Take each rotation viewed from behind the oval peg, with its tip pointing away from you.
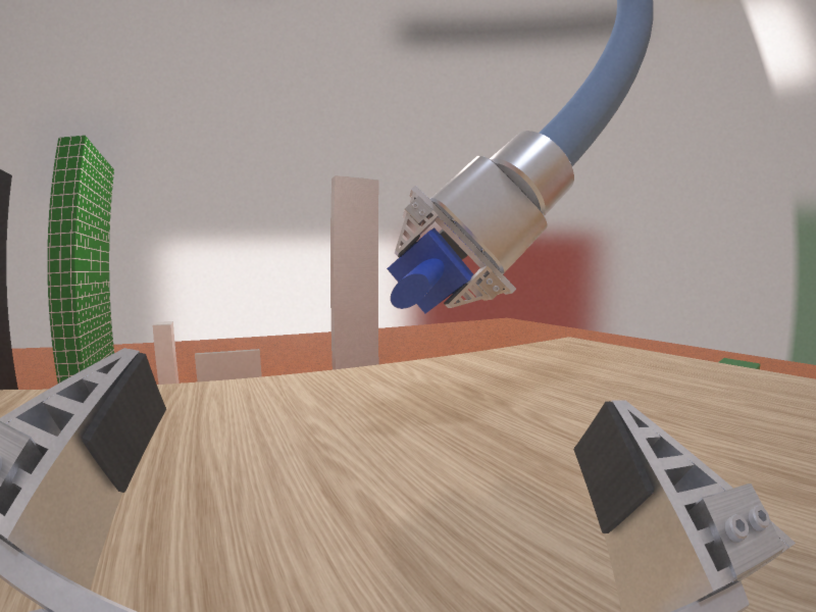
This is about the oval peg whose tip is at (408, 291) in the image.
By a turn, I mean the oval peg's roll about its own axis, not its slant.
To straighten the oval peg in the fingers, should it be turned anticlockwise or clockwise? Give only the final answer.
Clockwise

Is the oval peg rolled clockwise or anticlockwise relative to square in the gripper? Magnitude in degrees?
Anticlockwise, 4 degrees
